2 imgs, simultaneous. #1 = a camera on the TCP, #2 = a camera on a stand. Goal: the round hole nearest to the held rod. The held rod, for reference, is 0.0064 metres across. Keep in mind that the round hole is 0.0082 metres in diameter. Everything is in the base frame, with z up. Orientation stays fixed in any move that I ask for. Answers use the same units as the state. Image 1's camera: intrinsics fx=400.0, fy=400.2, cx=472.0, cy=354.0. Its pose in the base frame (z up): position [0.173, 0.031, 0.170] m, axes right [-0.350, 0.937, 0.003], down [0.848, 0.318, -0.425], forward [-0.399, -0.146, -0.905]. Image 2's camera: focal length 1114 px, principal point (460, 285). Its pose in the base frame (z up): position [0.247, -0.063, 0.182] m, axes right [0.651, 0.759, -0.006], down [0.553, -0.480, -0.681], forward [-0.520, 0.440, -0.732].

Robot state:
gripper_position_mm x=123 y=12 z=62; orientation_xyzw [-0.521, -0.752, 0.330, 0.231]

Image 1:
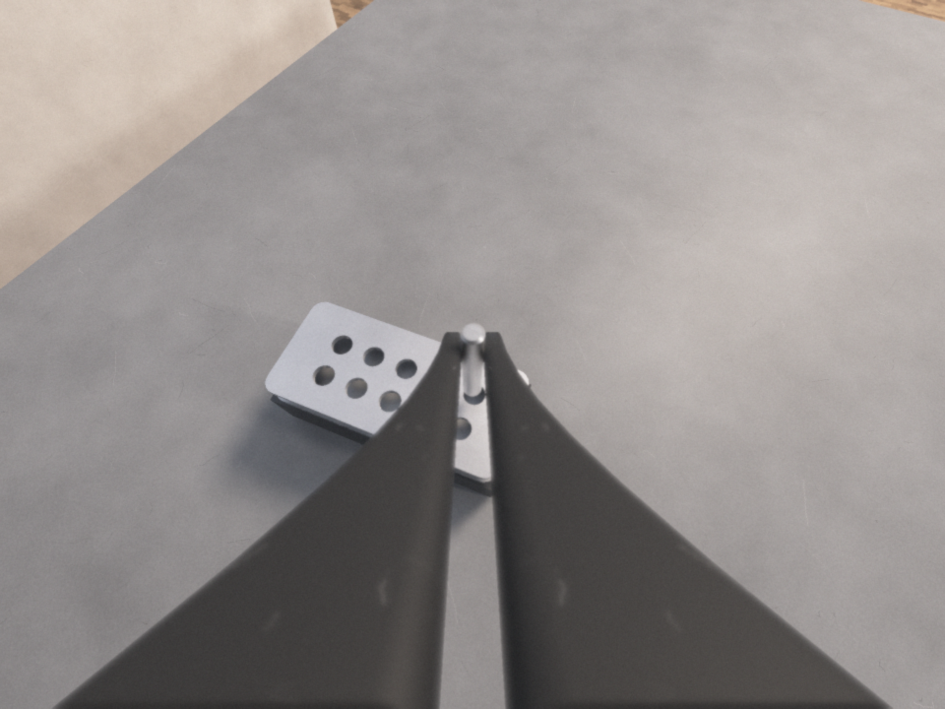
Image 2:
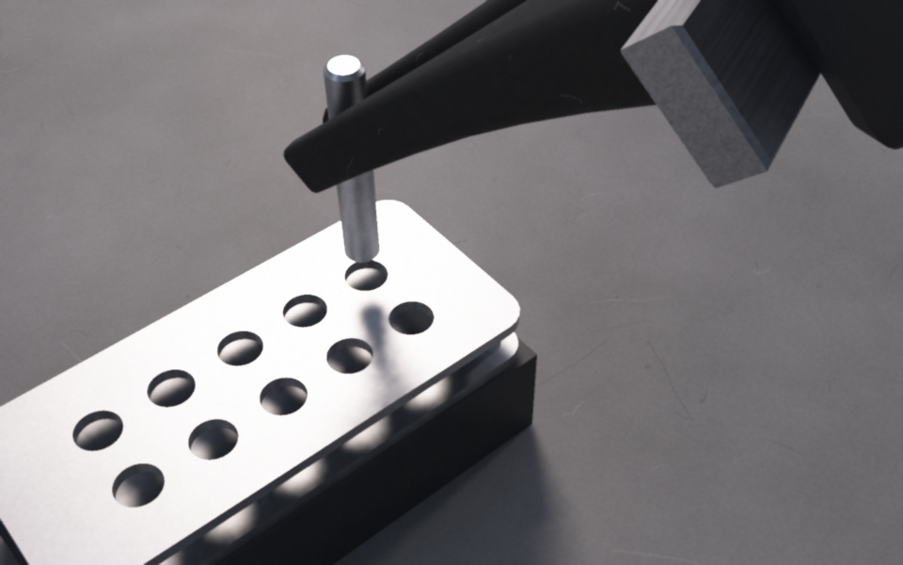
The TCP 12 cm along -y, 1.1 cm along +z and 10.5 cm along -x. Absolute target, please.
x=18 y=-108 z=73
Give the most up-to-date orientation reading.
[-0.521, -0.752, 0.330, 0.231]
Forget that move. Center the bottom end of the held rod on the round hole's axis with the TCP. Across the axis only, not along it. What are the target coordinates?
x=123 y=13 z=62
